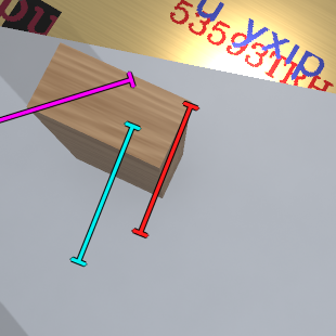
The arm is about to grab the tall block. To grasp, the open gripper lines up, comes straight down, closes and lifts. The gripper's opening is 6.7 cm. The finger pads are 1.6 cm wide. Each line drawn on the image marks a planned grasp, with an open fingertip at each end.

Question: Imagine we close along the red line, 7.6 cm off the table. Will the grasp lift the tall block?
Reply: Yes.
